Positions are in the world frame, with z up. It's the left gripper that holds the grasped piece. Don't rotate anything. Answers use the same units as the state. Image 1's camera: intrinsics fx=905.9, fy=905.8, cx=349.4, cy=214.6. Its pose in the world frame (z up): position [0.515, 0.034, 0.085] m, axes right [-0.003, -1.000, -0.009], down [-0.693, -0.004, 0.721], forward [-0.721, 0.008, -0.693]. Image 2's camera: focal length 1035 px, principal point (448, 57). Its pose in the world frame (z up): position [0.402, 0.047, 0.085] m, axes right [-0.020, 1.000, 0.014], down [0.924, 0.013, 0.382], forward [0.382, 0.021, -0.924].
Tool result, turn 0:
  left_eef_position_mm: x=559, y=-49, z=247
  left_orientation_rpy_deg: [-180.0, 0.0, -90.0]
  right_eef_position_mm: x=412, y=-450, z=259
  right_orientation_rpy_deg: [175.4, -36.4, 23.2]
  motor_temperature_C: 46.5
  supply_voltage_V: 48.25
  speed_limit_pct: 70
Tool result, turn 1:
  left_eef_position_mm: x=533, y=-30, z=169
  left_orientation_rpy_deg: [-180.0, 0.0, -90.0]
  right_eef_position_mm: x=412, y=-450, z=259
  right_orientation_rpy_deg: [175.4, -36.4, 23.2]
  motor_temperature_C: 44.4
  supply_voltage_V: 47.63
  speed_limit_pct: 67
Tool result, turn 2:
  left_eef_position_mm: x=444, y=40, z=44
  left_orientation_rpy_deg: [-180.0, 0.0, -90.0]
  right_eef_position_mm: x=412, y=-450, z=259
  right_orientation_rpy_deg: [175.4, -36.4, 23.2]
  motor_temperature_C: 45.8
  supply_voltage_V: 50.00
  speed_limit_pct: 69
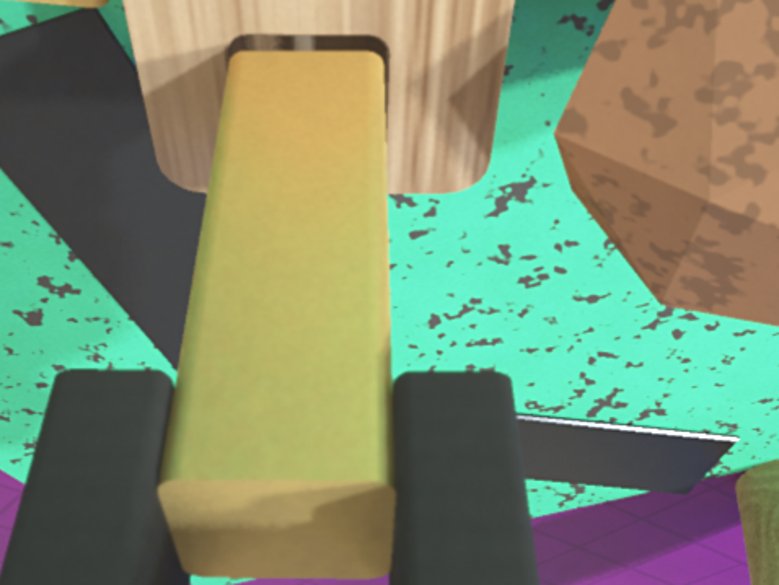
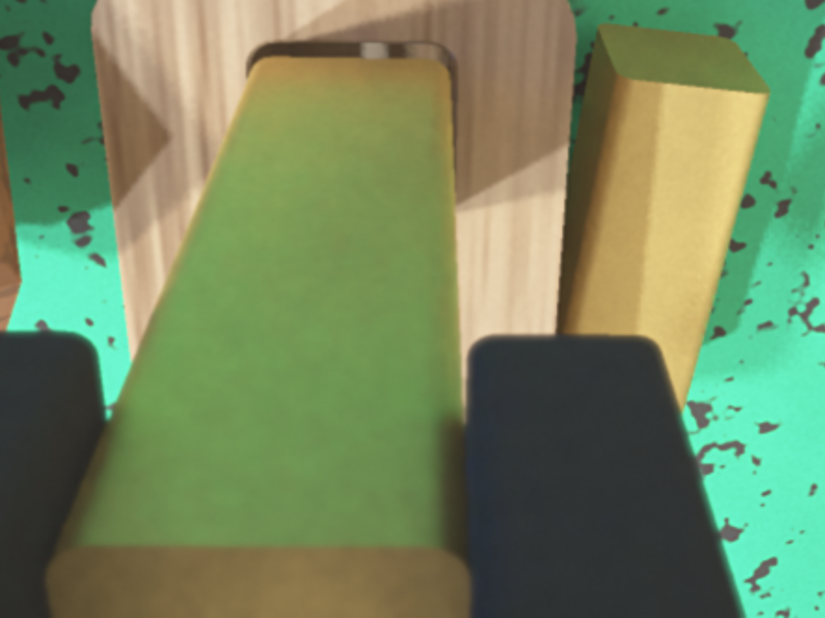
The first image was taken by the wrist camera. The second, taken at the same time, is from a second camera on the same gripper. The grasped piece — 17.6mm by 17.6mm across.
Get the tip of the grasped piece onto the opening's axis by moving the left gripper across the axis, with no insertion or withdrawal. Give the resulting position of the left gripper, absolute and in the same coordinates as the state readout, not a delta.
x=444, y=40, z=44
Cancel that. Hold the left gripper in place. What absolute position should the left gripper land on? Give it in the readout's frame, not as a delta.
x=444, y=40, z=44
